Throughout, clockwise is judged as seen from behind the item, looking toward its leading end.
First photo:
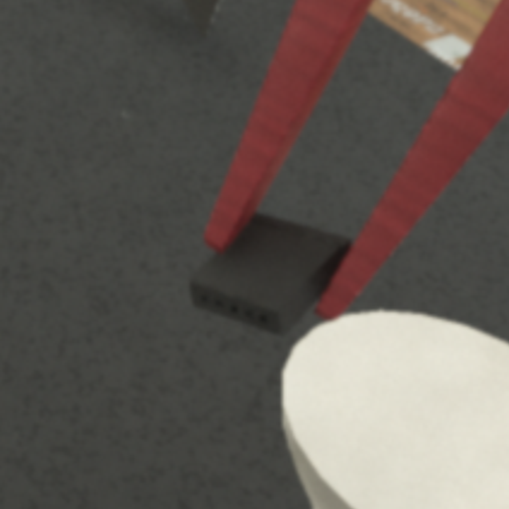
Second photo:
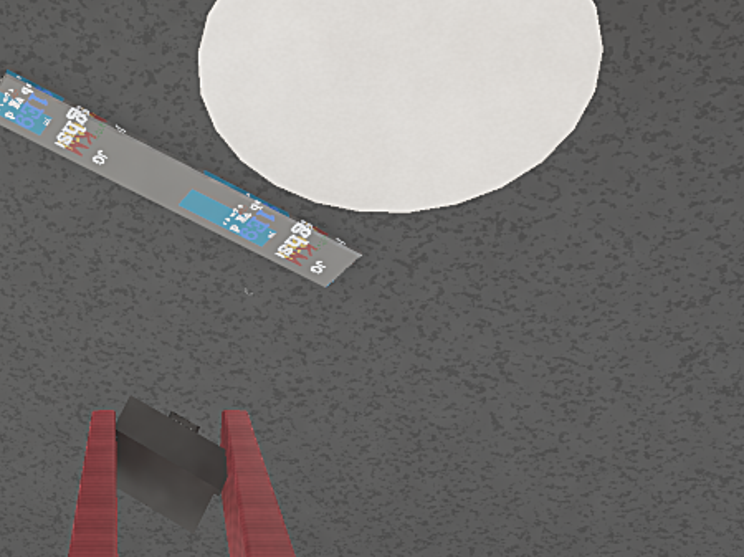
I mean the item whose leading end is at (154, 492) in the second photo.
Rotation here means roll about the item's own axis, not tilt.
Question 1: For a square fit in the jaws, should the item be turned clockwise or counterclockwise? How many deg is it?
27.9° counterclockwise
